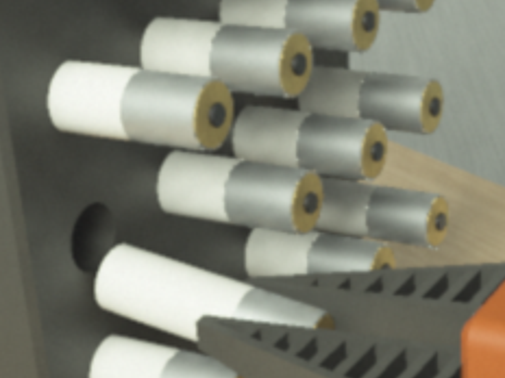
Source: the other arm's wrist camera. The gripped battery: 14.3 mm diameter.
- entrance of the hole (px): x=93, y=237
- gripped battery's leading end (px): x=114, y=276
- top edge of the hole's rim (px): x=100, y=202
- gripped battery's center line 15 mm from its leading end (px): x=173, y=296
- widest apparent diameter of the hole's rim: 71 px
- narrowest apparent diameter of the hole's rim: 43 px
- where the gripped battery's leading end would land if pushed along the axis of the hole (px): x=110, y=275
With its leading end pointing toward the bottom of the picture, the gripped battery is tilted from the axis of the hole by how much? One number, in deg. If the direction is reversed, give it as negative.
-7
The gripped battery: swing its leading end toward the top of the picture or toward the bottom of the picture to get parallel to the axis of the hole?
down
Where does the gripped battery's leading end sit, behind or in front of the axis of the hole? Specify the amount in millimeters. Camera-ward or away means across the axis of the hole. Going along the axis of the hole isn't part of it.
8.7 mm behind
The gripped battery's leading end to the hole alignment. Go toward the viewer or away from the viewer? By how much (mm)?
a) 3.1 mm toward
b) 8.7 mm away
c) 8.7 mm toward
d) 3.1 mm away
c
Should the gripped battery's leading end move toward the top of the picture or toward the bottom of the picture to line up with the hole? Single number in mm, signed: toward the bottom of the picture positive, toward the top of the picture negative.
-7.1
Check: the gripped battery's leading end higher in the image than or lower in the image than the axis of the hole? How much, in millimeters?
7.1 mm lower
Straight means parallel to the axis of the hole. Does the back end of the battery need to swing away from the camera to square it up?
No
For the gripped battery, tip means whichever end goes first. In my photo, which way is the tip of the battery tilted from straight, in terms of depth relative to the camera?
Toward the camera
